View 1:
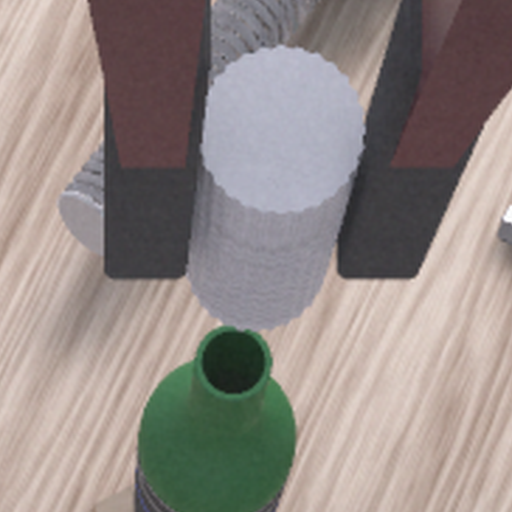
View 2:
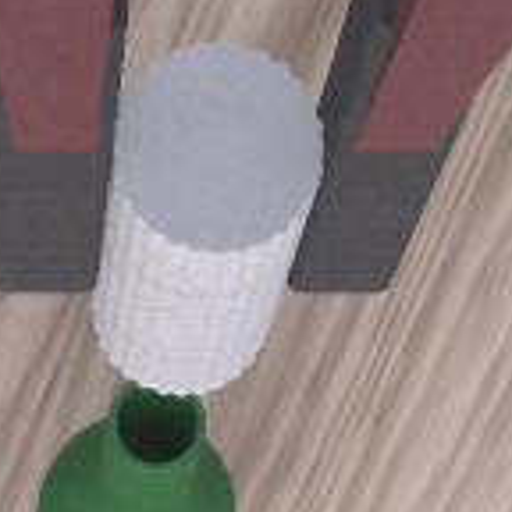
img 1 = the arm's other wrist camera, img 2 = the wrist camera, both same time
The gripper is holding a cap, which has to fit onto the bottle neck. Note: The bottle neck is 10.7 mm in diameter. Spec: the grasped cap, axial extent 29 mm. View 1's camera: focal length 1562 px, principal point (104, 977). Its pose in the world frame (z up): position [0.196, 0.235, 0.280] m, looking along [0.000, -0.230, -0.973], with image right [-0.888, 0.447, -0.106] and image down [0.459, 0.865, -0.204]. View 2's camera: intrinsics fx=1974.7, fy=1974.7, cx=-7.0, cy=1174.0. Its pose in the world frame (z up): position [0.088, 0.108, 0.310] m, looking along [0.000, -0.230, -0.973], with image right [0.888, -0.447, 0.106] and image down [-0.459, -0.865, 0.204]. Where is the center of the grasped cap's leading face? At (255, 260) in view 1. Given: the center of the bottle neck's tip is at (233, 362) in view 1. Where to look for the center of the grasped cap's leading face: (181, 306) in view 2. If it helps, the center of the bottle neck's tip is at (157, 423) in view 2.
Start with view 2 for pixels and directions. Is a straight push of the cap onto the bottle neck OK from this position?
Yes. It's lined up and straight, so push it straight on.
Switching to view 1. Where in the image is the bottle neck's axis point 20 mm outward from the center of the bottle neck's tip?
(246, 299)
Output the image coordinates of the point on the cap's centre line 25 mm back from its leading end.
(277, 148)
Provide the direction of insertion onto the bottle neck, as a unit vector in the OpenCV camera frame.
[0.00, 0.00, 1.00]
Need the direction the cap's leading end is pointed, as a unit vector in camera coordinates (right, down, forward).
[0.01, 0.00, 1.00]
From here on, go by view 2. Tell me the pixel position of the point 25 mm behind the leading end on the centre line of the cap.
(213, 170)
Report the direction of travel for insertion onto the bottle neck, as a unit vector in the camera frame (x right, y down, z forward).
[0.00, 0.00, 1.00]
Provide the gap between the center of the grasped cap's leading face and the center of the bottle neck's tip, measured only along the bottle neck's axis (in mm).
29.7 mm
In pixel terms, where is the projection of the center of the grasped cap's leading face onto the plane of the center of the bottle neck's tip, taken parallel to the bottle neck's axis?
(155, 426)
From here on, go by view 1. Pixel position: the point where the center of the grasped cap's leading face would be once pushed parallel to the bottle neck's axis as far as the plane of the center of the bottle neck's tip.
(234, 359)
